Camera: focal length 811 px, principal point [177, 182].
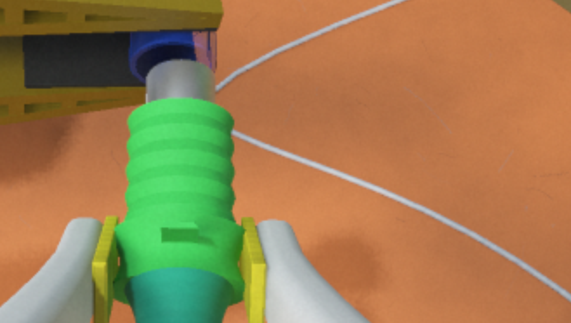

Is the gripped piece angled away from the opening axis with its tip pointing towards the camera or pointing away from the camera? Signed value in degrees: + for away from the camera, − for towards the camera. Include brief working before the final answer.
Tip at [181, 77]
50 mm back along its center line: [178, 313]
If it were straight, that would be at [182, 310]
The difference has a component of 2.6 px away from the camera
At about 1.6 px/mm, that's 2.6 / 1.6 = 1.6 mm
Its back end leans asin(1.6 / 50) = 2° that way, so its tip points towards the camera
=> -2
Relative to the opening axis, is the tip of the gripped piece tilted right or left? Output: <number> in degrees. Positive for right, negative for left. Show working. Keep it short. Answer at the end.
Tip at [181, 77]
50 mm back along its center line: [178, 313]
If it were straight, that would be at [182, 310]
The difference has a component of 3.2 px left
At about 5.5 px/mm, that's 3.2 / 5.5 = 0.6 mm
Its back end leans asin(0.6 / 50) = 1° that way, so its tip points right
=> 1
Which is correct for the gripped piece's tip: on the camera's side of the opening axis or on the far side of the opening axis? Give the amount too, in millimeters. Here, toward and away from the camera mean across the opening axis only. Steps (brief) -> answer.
Tip at [181, 77], opening at [173, 66]
Gap along the axis ≈ 3.6 mm
Pushed straight in, it lands at [181, 63]
Its miss has a component of 3.8 px towards the camera
Scale that way ≈ 2.69 px/mm
Offset = 3.8 / 2.69 = 1.4 mm
=> Camera's side, 1.4 mm
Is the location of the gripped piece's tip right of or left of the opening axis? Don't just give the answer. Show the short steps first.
Tip at [181, 77], opening at [173, 66]
Gap along the axis ≈ 3.6 mm
Pushed straight in, it lands at [181, 63]
Its miss has a component of 8.1 px right
Scale that way ≈ 4.75 px/mm
Offset = 8.1 / 4.75 = 1.7 mm
=> Right
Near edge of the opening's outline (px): [173, 44]
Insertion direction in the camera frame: [0.00, -0.90, 0.43]
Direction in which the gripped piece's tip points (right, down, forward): [0.01, -0.91, 0.40]
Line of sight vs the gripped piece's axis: 59 degrees
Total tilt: 2 degrees
